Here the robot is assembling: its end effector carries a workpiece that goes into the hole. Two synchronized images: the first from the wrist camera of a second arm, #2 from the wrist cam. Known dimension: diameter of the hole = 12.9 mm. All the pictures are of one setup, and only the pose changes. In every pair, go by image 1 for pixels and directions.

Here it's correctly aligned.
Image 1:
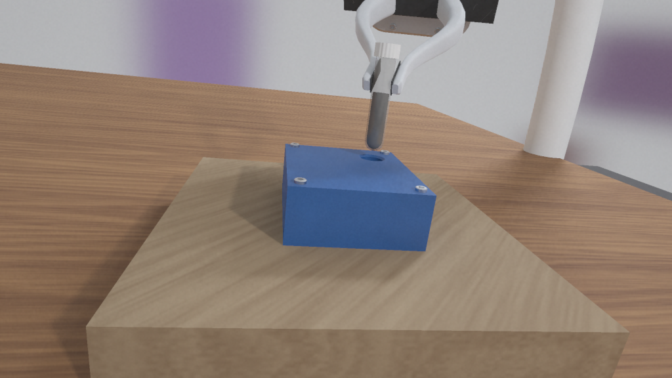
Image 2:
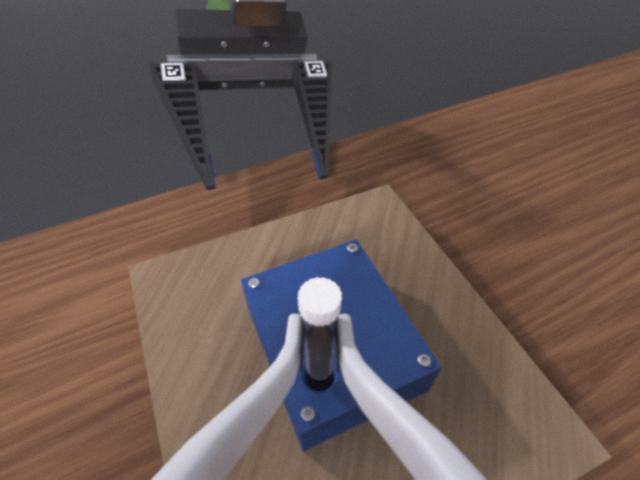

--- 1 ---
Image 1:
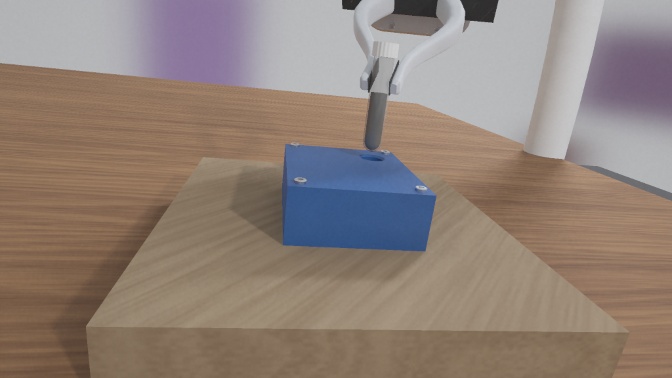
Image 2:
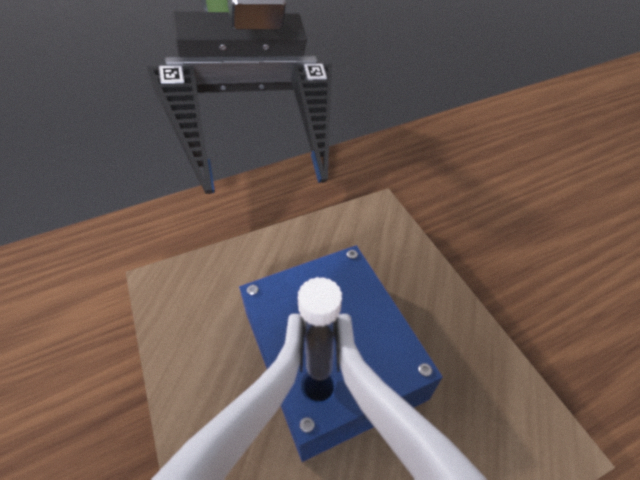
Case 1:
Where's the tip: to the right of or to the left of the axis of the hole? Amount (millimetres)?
left, 1 mm
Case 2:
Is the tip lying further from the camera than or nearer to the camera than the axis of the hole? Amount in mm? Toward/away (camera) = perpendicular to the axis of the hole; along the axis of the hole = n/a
nearer, 4 mm
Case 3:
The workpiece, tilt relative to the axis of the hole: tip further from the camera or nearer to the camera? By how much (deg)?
0°

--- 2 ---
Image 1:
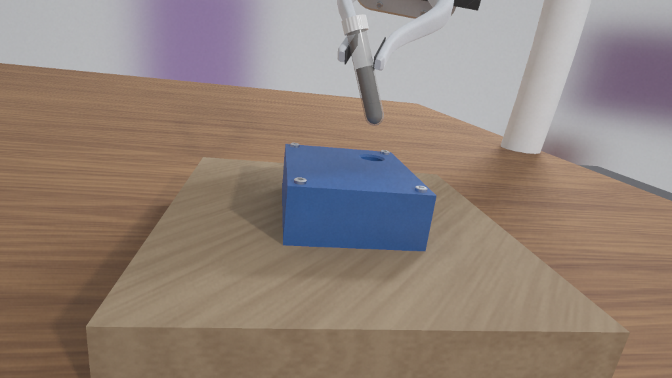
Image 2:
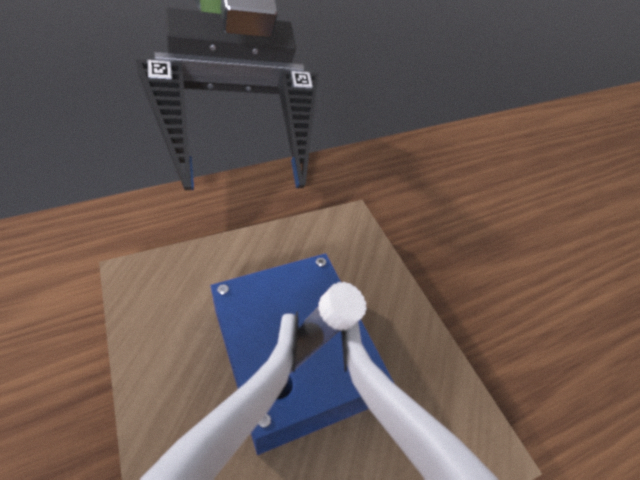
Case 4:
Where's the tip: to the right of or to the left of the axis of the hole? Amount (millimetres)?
0 mm
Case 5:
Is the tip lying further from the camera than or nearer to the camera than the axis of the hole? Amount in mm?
0 mm
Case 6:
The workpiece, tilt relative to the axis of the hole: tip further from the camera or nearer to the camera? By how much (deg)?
nearer, 4°

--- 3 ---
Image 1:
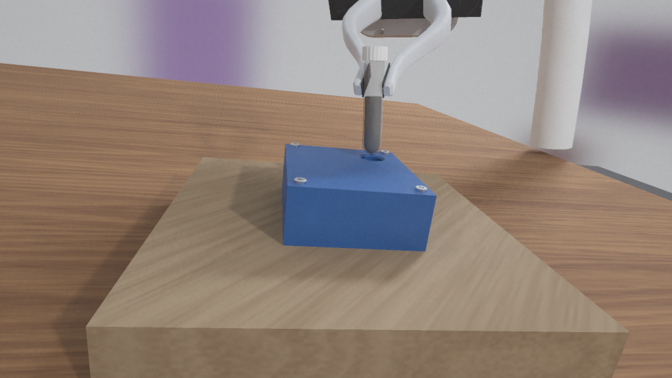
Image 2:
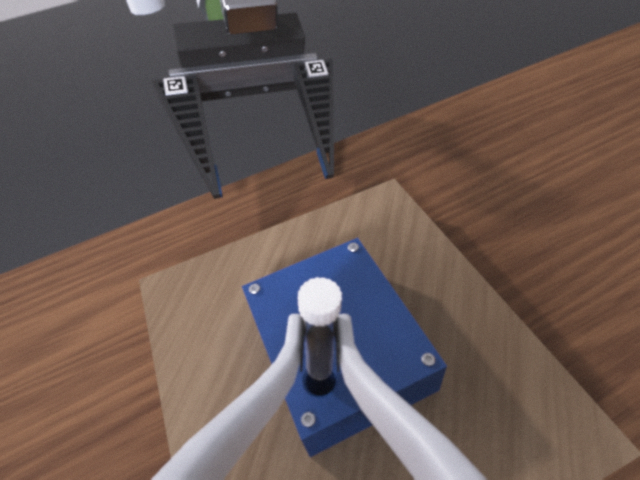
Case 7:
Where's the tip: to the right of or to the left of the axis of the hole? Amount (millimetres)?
0 mm
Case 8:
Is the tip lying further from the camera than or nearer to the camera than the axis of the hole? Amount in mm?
nearer, 3 mm
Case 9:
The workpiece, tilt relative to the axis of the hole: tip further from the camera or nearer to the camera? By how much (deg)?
nearer, 1°

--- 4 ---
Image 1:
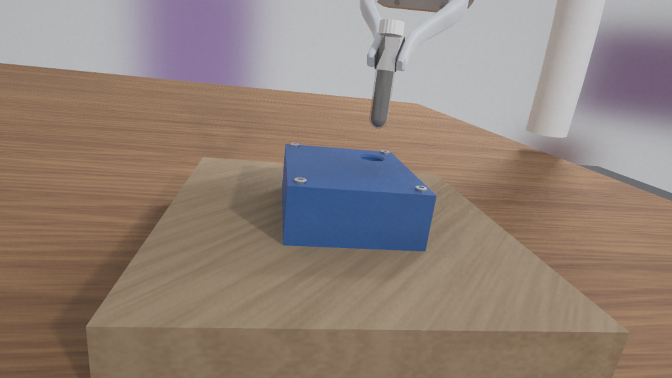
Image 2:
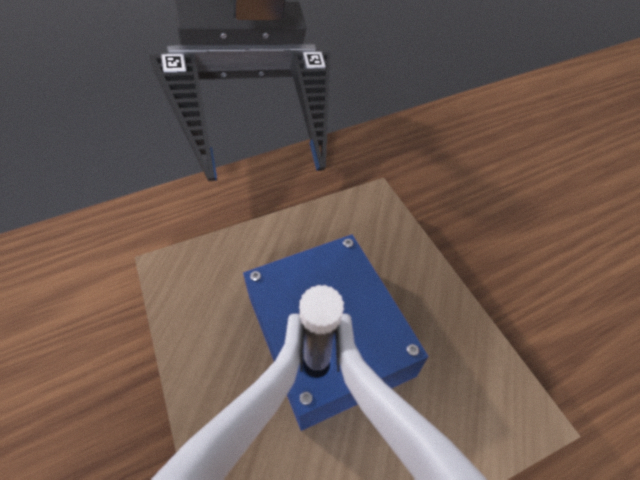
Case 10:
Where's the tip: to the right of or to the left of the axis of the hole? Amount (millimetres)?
right, 1 mm
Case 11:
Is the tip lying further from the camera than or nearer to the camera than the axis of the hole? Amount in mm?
further, 5 mm
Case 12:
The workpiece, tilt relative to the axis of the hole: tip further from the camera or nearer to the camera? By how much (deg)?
nearer, 5°

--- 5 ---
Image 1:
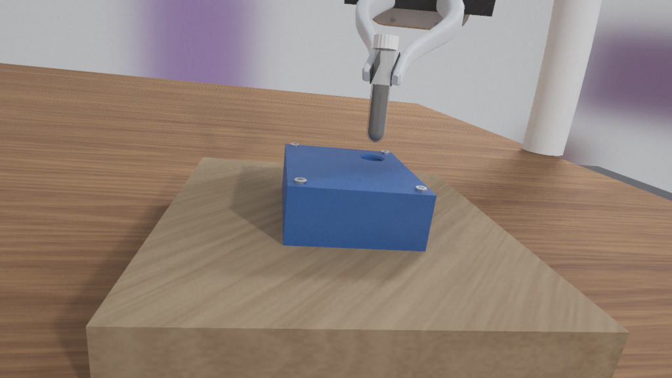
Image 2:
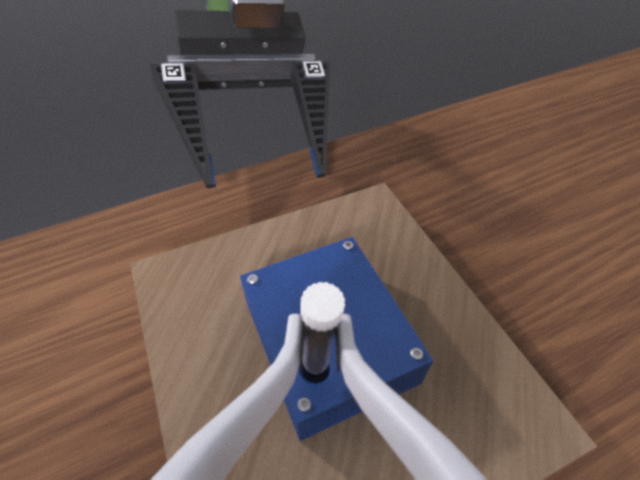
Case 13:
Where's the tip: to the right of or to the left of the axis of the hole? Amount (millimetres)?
0 mm
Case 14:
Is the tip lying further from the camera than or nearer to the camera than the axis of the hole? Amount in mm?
further, 2 mm
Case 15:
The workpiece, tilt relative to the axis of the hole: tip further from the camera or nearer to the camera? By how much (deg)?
nearer, 5°
